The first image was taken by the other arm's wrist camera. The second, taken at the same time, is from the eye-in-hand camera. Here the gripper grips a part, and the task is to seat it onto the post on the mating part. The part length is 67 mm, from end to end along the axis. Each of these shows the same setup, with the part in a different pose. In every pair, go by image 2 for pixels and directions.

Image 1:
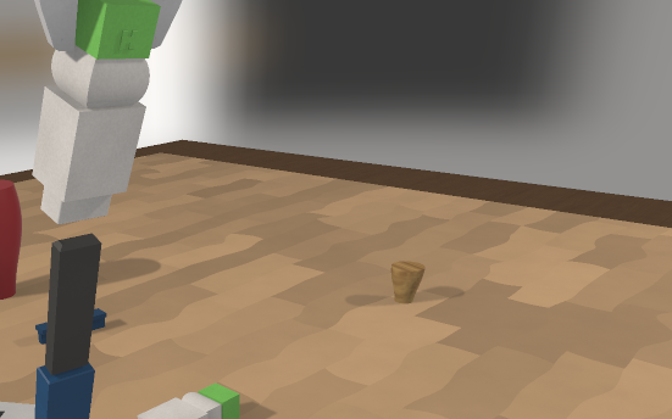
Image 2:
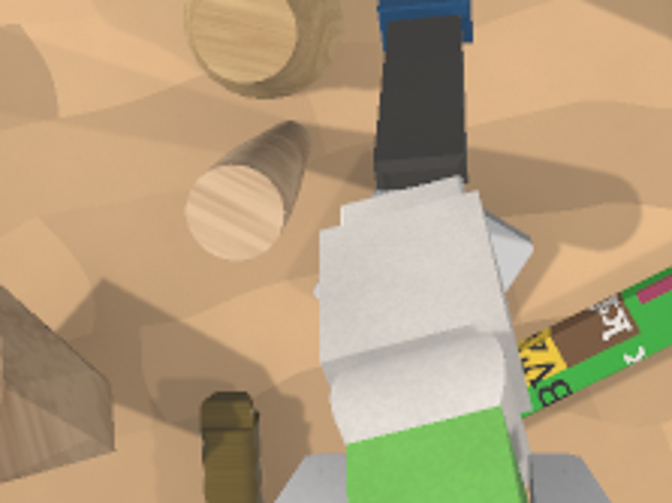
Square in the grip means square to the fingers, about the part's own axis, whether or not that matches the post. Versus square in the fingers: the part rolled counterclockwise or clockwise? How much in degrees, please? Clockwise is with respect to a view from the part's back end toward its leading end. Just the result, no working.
Counterclockwise, 13°
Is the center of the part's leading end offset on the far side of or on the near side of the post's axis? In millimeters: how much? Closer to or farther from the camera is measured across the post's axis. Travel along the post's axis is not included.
Far side, 0.3 mm
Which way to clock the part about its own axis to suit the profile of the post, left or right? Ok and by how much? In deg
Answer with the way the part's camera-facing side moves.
Right, 7°
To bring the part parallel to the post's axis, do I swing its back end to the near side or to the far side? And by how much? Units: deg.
0°
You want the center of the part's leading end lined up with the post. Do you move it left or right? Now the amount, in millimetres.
Right, 1.9 mm
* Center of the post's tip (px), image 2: (420, 177)
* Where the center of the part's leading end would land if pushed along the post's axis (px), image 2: (409, 178)
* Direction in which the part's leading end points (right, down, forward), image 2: [-0.10, -0.47, 0.87]

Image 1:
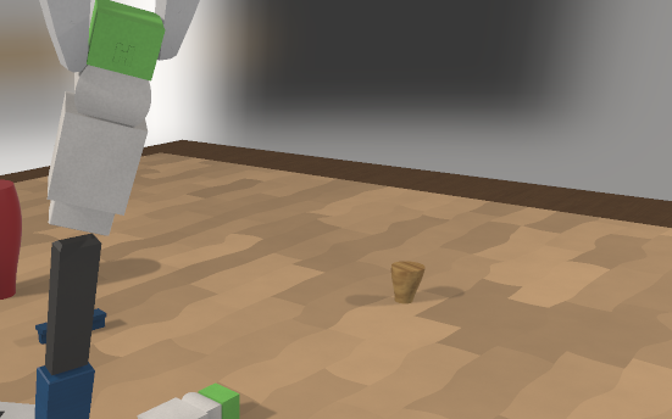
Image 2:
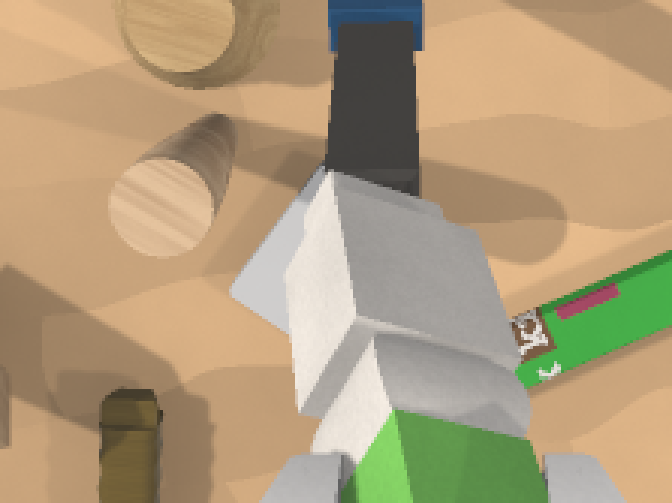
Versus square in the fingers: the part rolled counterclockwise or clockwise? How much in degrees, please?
Clockwise, 28°
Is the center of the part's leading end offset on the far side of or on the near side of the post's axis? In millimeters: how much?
0.0 mm
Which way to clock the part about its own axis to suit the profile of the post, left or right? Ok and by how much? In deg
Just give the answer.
Left, 28°
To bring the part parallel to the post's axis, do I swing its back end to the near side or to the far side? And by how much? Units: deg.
Near side, 1°
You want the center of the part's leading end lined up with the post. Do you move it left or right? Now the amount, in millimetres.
Left, 0.1 mm
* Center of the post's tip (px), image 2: (372, 189)
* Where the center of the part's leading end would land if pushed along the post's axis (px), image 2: (373, 189)
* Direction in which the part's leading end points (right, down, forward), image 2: [-0.19, -0.49, 0.85]

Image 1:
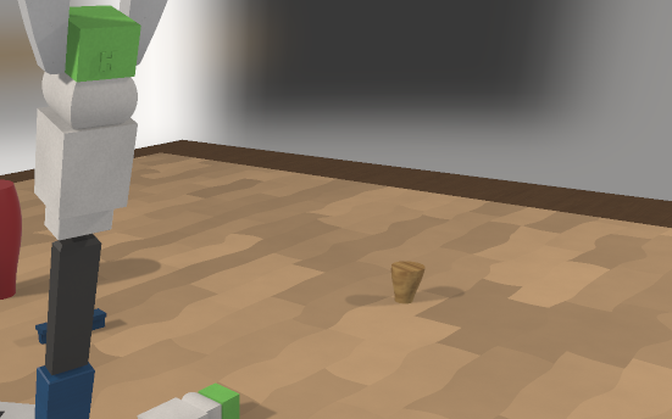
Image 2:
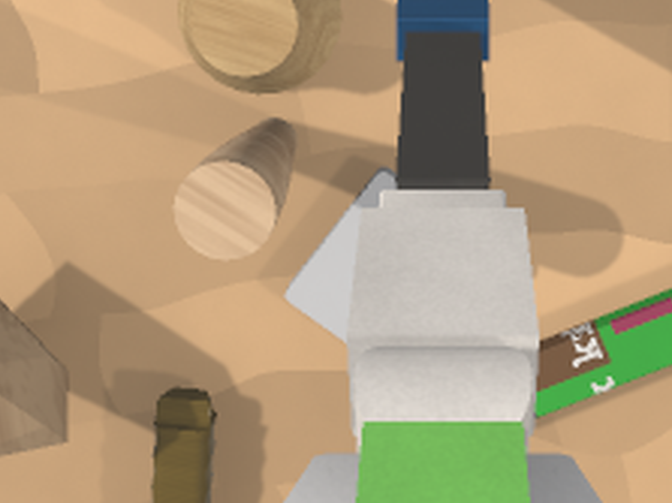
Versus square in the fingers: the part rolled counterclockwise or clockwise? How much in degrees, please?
0°
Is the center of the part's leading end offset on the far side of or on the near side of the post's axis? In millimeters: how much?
0.0 mm
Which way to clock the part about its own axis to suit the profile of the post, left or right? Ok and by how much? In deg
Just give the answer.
0°
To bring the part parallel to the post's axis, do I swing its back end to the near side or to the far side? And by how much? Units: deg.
0°
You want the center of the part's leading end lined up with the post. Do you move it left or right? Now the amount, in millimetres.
0.0 mm
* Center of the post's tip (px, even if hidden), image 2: (442, 199)
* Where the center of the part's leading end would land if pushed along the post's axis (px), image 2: (442, 199)
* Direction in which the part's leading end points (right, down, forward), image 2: [0.00, -0.47, 0.88]
